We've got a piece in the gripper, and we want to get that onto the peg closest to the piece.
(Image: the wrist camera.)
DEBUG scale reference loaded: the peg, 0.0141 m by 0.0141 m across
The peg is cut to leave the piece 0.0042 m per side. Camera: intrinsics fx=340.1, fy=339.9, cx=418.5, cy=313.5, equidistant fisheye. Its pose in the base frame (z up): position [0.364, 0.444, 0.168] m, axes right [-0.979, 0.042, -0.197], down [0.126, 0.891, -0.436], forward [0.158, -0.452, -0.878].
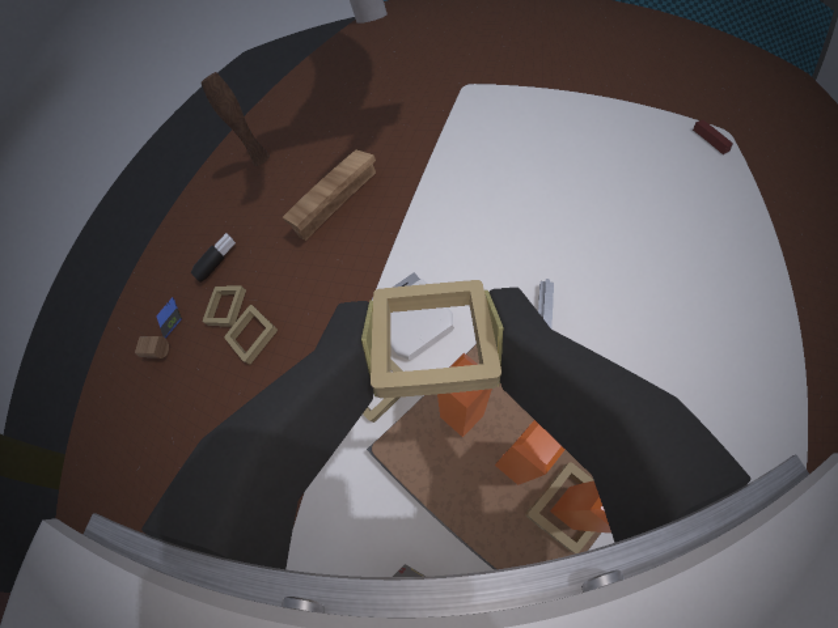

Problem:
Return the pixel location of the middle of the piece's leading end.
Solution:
x=433, y=342
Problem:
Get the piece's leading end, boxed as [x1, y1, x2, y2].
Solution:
[375, 294, 499, 399]
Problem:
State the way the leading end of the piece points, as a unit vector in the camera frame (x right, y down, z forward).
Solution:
[0.08, 0.60, 0.79]
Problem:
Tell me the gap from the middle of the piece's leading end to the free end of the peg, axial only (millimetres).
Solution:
24 mm
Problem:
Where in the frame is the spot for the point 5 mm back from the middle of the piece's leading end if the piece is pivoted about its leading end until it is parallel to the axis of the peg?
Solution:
x=431, y=333
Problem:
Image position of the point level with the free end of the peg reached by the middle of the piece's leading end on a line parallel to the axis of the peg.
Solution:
x=437, y=376
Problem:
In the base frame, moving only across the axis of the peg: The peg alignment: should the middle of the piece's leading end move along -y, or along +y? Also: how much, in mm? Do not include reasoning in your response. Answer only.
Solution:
+y, 1 mm
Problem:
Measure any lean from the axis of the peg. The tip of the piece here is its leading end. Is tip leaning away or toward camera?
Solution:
toward
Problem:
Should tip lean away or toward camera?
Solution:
away
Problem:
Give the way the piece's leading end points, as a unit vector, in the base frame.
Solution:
[0.12, 0.18, -0.98]
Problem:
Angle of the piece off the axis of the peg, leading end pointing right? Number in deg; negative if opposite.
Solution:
-0.4
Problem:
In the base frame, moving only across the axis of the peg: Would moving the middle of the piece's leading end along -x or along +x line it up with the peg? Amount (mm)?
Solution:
-x, 9 mm
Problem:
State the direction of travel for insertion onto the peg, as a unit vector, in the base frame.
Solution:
[0.11, 0.10, -0.99]
